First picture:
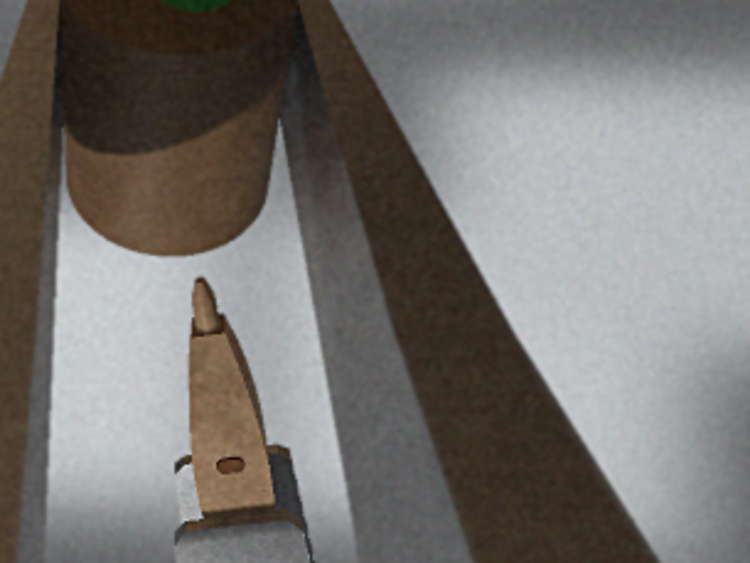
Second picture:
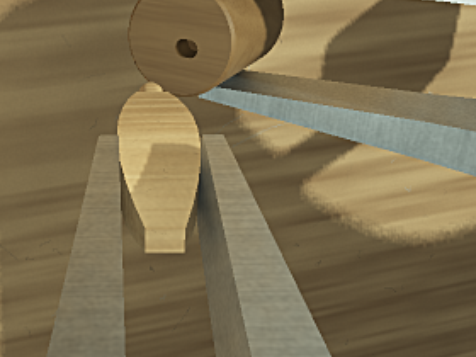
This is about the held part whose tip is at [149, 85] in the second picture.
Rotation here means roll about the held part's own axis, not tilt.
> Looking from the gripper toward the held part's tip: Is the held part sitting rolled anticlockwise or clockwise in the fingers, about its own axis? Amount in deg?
0°
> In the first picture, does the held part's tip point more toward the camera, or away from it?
toward
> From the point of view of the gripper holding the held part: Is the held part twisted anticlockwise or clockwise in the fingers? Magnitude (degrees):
0°
